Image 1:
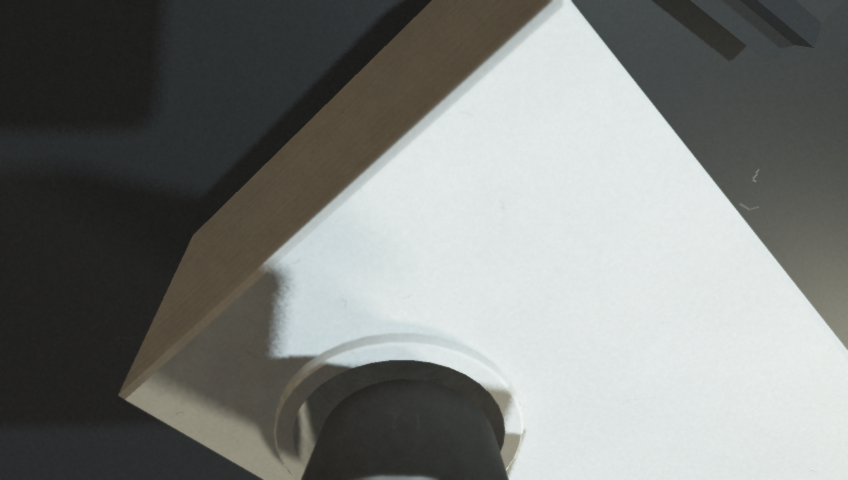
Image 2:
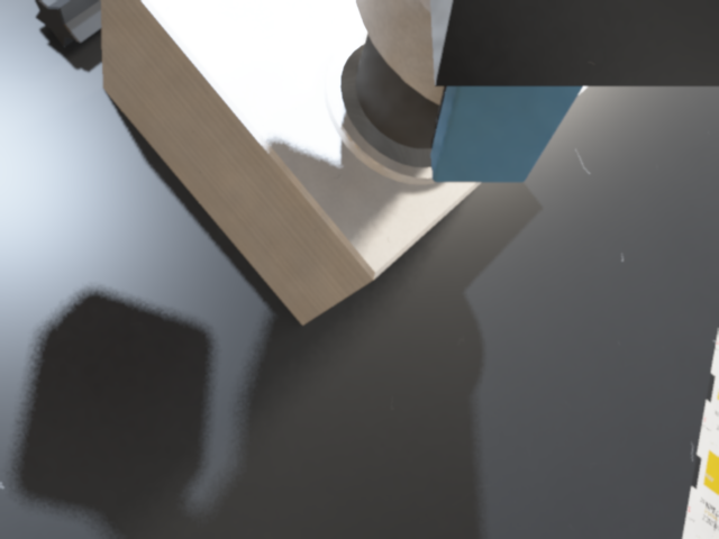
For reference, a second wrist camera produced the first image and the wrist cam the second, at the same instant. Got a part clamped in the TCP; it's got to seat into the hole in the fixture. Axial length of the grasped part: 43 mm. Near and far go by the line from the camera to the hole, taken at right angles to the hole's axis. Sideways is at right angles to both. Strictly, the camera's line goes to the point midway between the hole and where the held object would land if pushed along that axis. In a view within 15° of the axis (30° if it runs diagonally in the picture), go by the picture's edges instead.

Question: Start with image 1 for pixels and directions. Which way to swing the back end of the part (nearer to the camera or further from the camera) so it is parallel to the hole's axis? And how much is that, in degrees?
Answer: 6 degrees further
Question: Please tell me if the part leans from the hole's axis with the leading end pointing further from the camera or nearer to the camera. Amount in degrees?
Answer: 6 degrees further
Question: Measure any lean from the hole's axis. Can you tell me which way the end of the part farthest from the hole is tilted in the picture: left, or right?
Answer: Left
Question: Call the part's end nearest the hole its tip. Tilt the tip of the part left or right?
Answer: Left
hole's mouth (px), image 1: (399, 439)
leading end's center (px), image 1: (407, 450)
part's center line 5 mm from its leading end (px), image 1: (406, 474)
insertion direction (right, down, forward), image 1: [-0.05, -0.54, 0.84]
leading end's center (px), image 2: (413, 93)
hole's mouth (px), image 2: (407, 101)
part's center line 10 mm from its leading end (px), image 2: (431, 67)
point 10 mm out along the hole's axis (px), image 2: (429, 75)
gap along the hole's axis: 1.8 mm
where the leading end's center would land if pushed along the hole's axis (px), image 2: (409, 98)
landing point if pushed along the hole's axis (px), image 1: (407, 441)
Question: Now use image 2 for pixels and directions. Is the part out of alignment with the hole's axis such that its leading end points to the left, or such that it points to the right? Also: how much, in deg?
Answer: 3 degrees right
